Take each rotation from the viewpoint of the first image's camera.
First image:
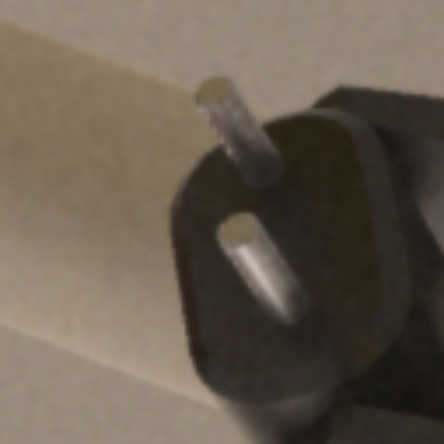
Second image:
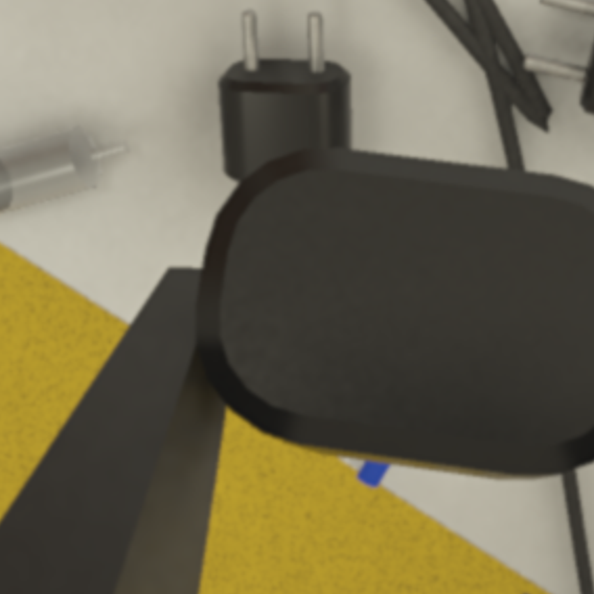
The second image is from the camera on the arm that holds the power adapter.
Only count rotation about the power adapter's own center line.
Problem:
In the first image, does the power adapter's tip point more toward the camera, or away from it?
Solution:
Toward
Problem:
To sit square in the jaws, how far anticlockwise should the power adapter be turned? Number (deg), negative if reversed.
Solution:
-7
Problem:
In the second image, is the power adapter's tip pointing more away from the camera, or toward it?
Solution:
Away
